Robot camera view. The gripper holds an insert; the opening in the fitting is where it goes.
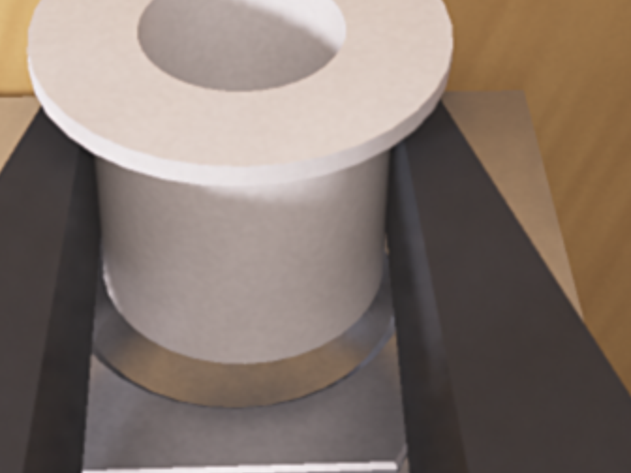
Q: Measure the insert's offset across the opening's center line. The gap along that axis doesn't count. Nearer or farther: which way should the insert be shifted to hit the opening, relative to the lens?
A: Farther
